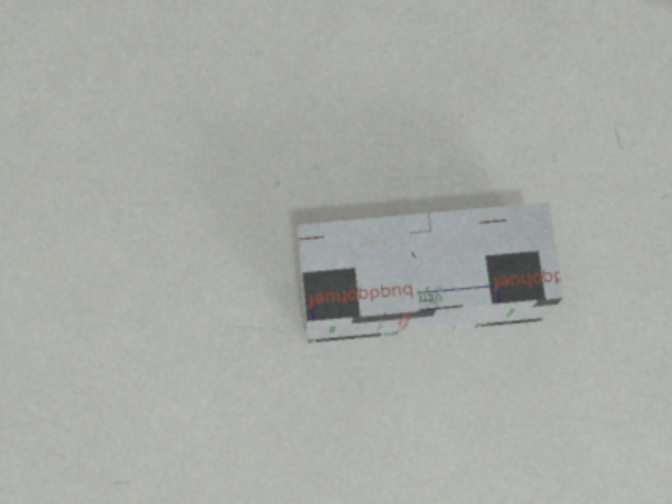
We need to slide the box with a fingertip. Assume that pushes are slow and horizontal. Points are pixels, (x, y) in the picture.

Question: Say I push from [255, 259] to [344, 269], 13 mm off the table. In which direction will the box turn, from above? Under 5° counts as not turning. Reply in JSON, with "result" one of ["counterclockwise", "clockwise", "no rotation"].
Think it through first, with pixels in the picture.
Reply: In the picture, it goes mostly right.
The center of mass is at [424, 274]. Projected to the push's height, it's at [422, 278].
The push's line passes through the center of mass.
Pushing right, through the center of mass, slides it with almost no turn.
Answer: {"result": "no rotation"}
